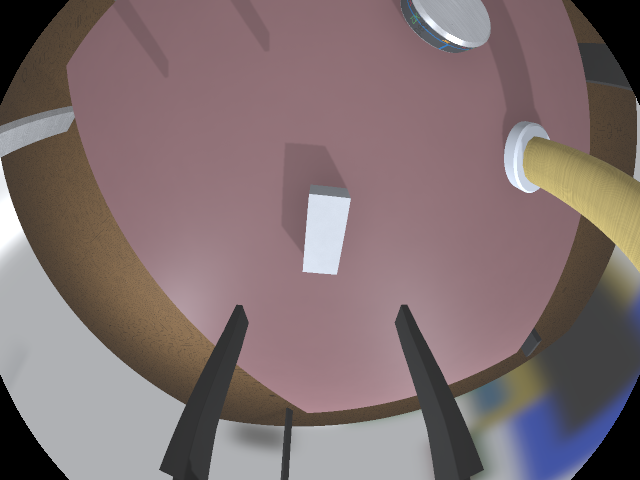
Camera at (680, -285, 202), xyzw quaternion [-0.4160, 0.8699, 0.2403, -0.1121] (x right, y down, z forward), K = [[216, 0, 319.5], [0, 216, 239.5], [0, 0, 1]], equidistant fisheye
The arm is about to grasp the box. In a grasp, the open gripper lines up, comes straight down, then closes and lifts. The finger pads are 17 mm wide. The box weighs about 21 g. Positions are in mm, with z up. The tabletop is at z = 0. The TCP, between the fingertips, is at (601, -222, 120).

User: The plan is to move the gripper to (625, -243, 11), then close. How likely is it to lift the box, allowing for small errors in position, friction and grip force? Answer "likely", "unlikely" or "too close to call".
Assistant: likely

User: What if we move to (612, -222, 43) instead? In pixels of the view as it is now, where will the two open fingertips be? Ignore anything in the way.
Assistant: (260, 238) and (367, 238)

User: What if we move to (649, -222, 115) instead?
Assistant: (187, 259) and (355, 261)

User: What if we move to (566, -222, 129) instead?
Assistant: (284, 351) and (419, 344)

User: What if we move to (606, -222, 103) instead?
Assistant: (246, 290) and (387, 290)

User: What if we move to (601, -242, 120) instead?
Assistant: (266, 302) and (425, 298)

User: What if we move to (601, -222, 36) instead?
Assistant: (270, 242) and (372, 242)

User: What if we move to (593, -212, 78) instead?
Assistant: (259, 283) and (376, 283)

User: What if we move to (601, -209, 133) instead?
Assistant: (228, 336) and (383, 339)
